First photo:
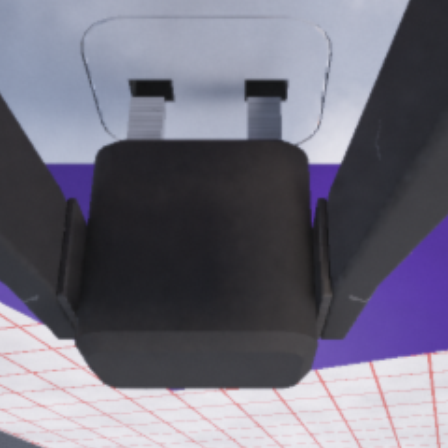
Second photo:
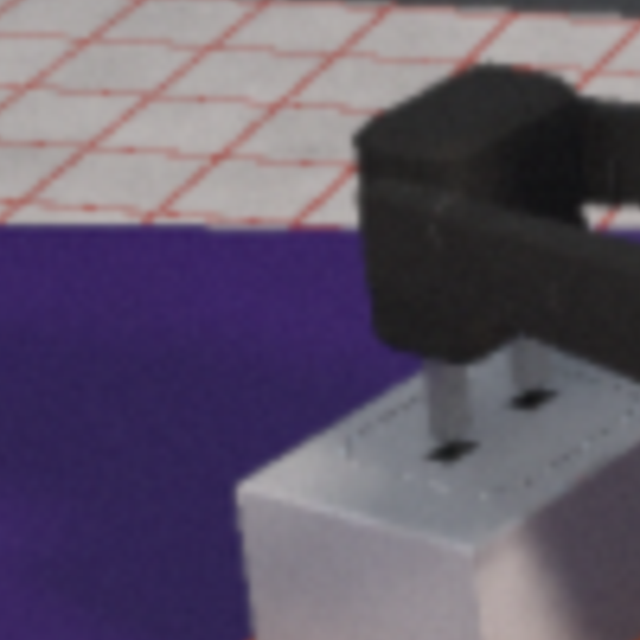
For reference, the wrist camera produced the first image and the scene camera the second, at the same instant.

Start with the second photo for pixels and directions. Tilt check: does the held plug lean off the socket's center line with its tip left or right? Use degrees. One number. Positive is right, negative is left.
0
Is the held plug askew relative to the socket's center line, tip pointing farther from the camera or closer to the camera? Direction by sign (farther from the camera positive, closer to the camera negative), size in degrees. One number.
0
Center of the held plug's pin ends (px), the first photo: (206, 102)
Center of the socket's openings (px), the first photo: (209, 90)
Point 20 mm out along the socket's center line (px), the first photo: (206, 177)
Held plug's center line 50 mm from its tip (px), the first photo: (199, 347)
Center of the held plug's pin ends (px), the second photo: (492, 408)
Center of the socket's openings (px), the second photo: (492, 424)
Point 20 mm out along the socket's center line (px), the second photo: (482, 314)
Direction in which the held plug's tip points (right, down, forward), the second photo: [0.06, 0.89, 0.46]
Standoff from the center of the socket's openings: 3 mm
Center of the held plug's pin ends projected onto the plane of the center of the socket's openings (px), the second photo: (494, 423)
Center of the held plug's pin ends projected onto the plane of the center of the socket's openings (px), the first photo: (206, 91)
